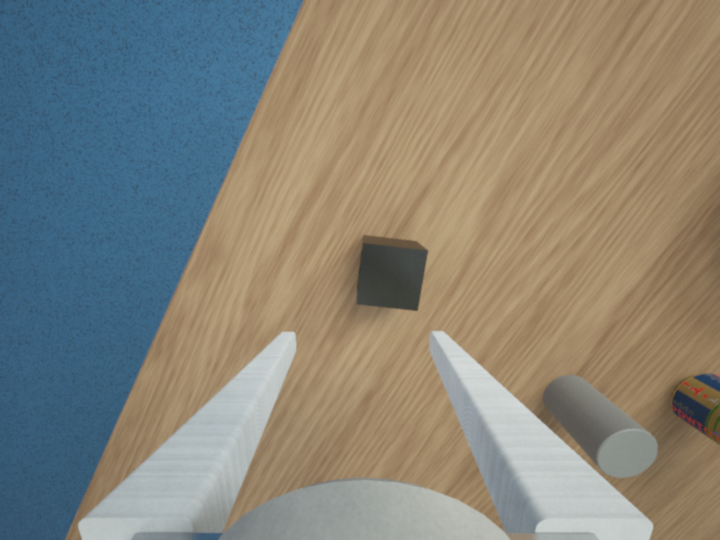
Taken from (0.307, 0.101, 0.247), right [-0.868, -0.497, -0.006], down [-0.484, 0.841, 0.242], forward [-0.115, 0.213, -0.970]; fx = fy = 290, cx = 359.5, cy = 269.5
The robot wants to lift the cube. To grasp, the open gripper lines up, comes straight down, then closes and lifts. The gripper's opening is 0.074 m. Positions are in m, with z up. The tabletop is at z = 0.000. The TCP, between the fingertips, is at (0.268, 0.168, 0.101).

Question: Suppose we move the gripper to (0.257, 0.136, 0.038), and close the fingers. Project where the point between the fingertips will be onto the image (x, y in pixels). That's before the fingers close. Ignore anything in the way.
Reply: (396, 274)

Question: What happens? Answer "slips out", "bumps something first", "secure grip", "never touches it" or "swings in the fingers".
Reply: secure grip
